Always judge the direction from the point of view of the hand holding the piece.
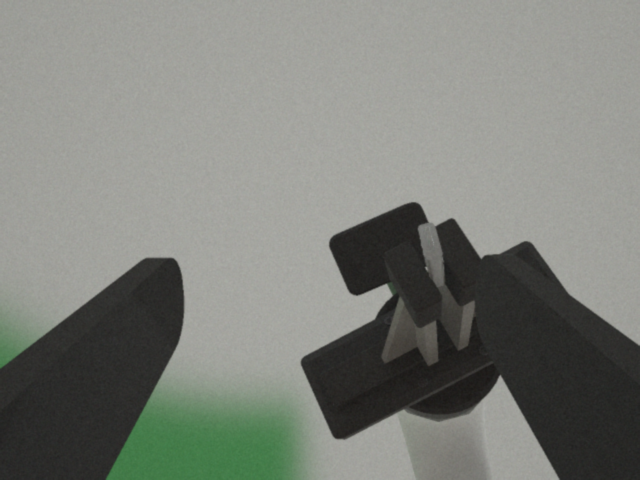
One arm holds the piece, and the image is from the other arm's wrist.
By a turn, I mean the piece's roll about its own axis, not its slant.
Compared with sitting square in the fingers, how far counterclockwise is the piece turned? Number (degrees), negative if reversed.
16
